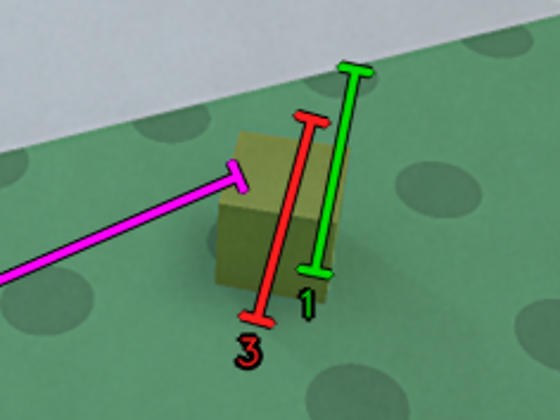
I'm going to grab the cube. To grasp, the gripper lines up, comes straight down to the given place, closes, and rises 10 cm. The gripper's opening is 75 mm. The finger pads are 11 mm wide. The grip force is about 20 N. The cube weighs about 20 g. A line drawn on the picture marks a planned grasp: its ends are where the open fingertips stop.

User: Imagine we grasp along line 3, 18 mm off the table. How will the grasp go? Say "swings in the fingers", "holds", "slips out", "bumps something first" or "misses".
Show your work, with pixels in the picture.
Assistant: Open fingertips: [257, 319] and [311, 119]
Way in: clear.
The fingers overlap it by 10 mm from their tips.
Width at the pads: 27 mm
Once gripped, the pads press on it head-on.
Weight: about 20 g
Center of mass: [282, 216], 1 mm horizontally from the middle of where it's gripped
The pads can hold that.
Answer: holds
